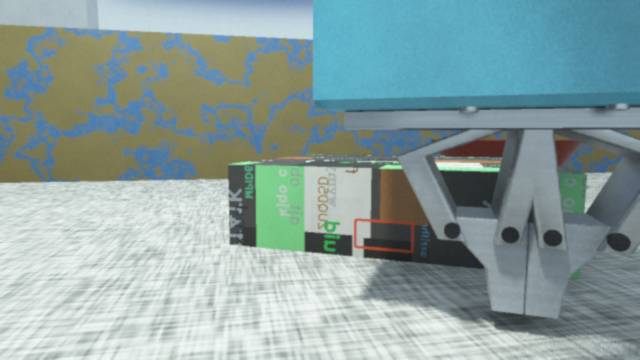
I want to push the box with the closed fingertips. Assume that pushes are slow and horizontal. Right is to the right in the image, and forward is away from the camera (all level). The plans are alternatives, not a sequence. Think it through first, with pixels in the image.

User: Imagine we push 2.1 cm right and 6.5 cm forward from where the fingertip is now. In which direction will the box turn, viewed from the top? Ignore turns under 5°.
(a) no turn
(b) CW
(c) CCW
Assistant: Center of mass: (399, 196)
Path: (518, 299) to (497, 243)
Looking along the push, its line passes 5.0 cm right of the center of mass.
Pushing on the right turns it counterclockwise.
Answer: c

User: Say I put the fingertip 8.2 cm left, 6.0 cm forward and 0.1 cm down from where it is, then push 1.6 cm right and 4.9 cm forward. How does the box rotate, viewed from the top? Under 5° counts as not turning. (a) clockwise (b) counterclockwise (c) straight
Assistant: Center of mass: (399, 196)
Path: (272, 247) to (310, 224)
Looking along the push, its line passes 4.6 cm left of the center of mass.
Pushing on the left turns it clockwise.
Answer: a

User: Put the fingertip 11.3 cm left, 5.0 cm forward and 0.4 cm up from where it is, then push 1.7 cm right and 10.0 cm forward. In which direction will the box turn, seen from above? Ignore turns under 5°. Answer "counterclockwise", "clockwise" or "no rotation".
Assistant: Center of mass: (399, 196)
Path: (197, 243) to (267, 204)
Looking along the push, its line passes 8.6 cm left of the center of mass.
Pushing on the left turns it clockwise.
Answer: clockwise

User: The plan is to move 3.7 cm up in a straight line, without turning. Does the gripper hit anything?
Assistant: Path of the gripper's tip: (518, 299) to (525, 179)
Height above the table: 0.6 cm to 4.3 cm
Nothing is in the way.
Answer: No

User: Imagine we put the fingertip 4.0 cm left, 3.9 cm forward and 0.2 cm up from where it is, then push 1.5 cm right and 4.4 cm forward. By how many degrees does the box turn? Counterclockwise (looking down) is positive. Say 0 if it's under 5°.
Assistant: Center of mass: (399, 196)
Path: (372, 256) to (390, 231)
The line of the push goes through the center of mass.
That leaves almost no lever to turn it.
Answer: 0

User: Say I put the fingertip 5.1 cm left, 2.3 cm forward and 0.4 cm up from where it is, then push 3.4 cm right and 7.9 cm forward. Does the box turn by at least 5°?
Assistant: Center of mass: (399, 196)
Path: (346, 264) to (398, 220)
Looking along the push, its line passes 0.3 cm right of the center of mass.
That leaves almost no lever to turn it.
Answer: No.

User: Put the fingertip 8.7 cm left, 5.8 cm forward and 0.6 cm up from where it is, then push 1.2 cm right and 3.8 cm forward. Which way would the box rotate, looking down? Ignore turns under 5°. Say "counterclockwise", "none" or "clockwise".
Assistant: Center of mass: (399, 196)
Path: (261, 233) to (294, 217)
Looking along the push, its line passes 5.1 cm left of the center of mass.
Pushing on the left turns it clockwise.
Answer: clockwise

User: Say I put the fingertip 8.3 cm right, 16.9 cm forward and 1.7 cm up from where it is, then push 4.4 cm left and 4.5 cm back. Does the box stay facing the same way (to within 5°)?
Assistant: Center of mass: (399, 196)
Path: (523, 182) to (487, 190)
Looking along the push, its line passes 3.4 cm left of the center of mass.
Pushing on the left turns it clockwise.
Answer: No.
